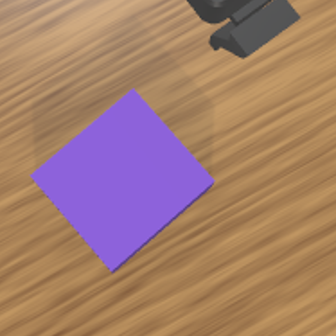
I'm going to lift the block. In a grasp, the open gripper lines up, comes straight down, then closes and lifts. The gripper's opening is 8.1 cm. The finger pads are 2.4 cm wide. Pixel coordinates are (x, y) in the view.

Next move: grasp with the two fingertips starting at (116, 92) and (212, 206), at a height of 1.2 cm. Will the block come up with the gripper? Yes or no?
Yes
